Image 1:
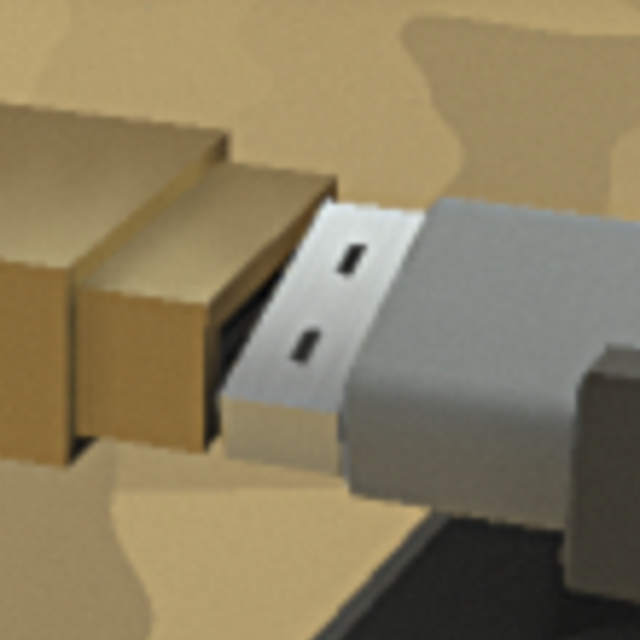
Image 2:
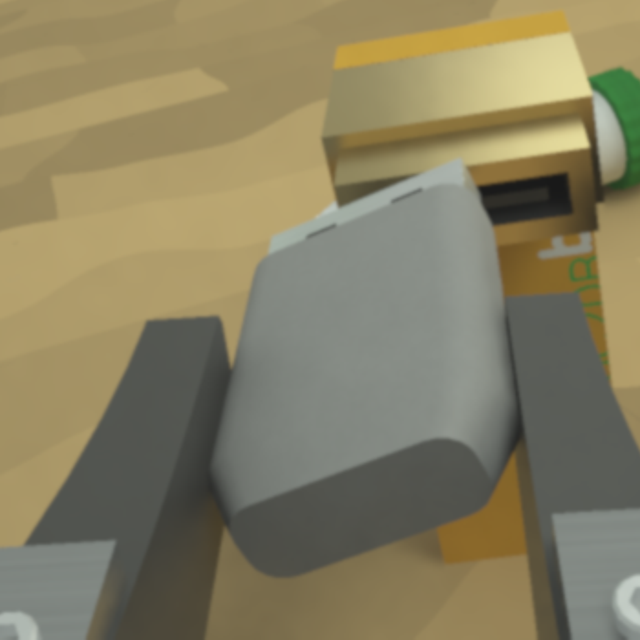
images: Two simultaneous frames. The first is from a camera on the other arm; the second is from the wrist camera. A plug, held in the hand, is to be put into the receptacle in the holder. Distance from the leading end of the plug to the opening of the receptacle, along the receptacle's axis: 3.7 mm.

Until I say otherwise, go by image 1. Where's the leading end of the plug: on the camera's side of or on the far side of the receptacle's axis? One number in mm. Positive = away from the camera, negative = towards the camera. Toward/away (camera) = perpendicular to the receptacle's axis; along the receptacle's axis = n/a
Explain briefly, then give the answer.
Image 1: tip at [274, 325], receptacle at [273, 308]
Image 2: tip at [375, 215], receptacle at [467, 208]
Let g be the gap along the axis, d the offset away from image 1's camera, and s the offset downward in image 1
s ≈ 1.2 mm
In image 1 it looks 0.2 mm out along the axis: 0.96 g + 0.29 d = 0.2
In image 2 it looks -11.0 mm across the axis (right is positive): 0.95 d - 0.3 s = -11.0
Solving: g = 3.6 mm, d = -11.2 mm
Answer: -11.2

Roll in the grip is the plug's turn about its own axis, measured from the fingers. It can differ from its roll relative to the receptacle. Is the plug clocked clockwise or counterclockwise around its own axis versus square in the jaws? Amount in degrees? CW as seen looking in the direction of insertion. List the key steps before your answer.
Across its tip, its midline runs from [272, 294] to [276, 355]
Square in the fingers, that would run from [276, 288] to [272, 361]
So it's rolled about 21° counterclockwise
Answer: counterclockwise, 21°

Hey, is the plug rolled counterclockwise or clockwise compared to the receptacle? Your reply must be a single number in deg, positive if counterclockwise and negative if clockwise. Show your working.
Across its tip, its midline runs from [272, 294] to [276, 355]
Matched to the receptacle, that would run from [275, 289] to [273, 360]
So it's rolled about 15° counterclockwise
Answer: 15

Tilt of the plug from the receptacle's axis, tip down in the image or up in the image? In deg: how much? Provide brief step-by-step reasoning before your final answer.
Tip at [274, 325]
20 mm back along its center line: [544, 363]
If it were straight, that would be at [543, 364]
The difference has a component of 0.5 px up in the image
At about 14.17 px/mm, that's 0.5 / 14.17 = 0.0 mm
Its rear end leans asin(0.0 / 20) = 0° that way
Answer: 0°

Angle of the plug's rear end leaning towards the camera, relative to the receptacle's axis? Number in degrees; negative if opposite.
-1

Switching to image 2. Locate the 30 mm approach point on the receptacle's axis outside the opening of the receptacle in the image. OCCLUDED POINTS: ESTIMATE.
[480, 362]

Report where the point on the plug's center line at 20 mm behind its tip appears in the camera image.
[370, 314]

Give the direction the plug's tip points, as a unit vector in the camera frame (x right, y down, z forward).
[-0.01, -0.45, 0.89]

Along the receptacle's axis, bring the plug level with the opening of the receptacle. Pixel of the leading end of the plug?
[376, 199]

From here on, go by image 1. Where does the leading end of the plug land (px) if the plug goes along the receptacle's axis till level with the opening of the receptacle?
[226, 318]
